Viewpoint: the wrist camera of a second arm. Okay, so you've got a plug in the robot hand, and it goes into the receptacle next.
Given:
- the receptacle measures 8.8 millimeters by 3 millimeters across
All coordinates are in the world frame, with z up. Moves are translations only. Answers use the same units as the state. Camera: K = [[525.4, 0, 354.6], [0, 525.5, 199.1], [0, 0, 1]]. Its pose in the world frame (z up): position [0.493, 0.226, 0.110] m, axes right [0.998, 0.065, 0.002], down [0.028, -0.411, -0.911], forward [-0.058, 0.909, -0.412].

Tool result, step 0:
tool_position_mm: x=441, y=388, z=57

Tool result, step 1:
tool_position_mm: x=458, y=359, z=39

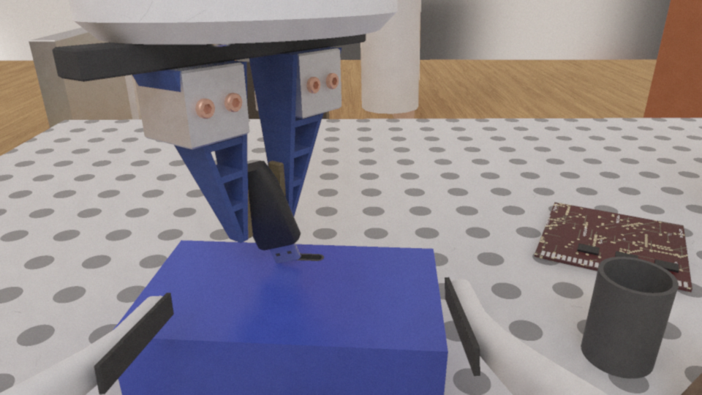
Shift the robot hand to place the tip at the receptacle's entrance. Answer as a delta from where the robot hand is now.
x=5, y=4, z=-2
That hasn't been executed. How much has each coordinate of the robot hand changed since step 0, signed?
x=17, y=-29, z=-18
